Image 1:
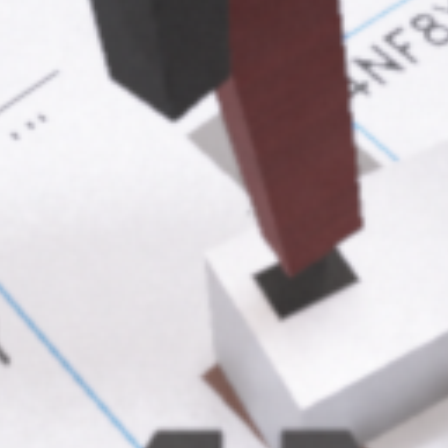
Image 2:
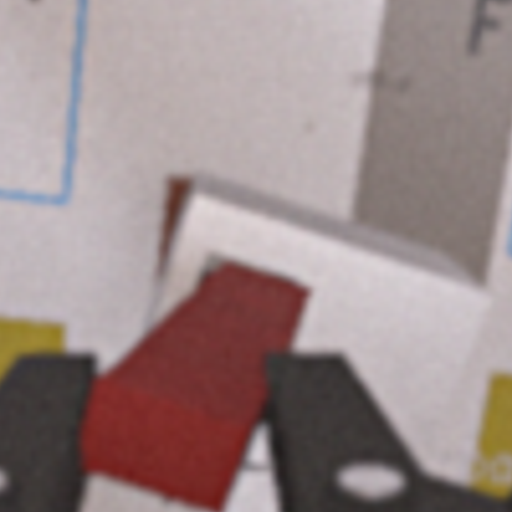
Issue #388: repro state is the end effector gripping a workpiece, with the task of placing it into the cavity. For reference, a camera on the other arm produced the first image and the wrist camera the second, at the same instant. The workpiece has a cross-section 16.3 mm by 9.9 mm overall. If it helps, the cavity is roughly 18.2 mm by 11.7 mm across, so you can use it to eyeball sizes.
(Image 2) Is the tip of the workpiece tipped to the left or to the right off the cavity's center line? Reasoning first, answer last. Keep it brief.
Tip at [261, 299]
50 mm back along its center line: [218, 363]
If it were straight, that would be at [282, 379]
The difference has a component of 63.8 px to the left
At about 7.47 px/mm, that's 63.8 / 7.47 = 8.5 mm
Its tail end leans asin(8.5 / 50) = 10° that way, so its tip points to the right
Answer: right

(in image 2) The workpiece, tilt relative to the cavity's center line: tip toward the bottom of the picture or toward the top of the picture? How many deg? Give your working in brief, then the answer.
Tip at [261, 299]
50 mm back along its center line: [218, 363]
If it were straight, that would be at [282, 379]
The difference has a component of 15.2 px toward the top of the picture
At about 7.18 px/mm, that's 15.2 / 7.18 = 2.1 mm
Its tail end leans asin(2.1 / 50) = 2° that way, so its tip points toward the bottom of the picture
Answer: 2° down

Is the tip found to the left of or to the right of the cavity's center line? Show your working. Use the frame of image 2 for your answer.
Tip at [261, 299], cavity at [243, 293]
Gap along the axis ≈ 11.4 mm
Pushed straight in, it lands at [258, 286]
Its miss has a component of 14.4 px to the right
Scale that way ≈ 5.35 px/mm
Offset = 14.4 / 5.35 = 2.7 mm
Answer: right

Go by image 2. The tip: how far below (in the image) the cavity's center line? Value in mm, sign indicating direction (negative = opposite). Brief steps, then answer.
Tip at [261, 299], cavity at [243, 293]
Gap along the axis ≈ 11.4 mm
Pushed straight in, it lands at [258, 286]
Its miss has a component of 7.3 px toward the top of the picture
Scale that way ≈ 5.25 px/mm
Offset = 7.3 / 5.25 = 1.4 mm
Answer: -1.4

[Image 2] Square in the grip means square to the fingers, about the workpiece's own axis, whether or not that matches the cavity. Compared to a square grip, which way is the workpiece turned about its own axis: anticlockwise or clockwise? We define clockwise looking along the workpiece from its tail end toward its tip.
clockwise
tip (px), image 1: [312, 233]
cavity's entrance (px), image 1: [305, 277]
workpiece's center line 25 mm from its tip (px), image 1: [298, 165]
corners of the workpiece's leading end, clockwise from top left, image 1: [260, 237], [334, 190], [364, 229], [290, 277]
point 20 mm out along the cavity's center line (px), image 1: [311, 221]
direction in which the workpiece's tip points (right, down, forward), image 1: [0.13, 0.24, 0.96]
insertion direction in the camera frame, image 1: [-0.02, 0.34, 0.94]
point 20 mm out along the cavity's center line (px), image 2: [248, 318]
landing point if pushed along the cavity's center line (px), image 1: [309, 264]

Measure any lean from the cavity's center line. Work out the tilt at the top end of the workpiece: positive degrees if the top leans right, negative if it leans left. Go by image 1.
-8°

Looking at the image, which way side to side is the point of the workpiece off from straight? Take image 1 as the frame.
Right
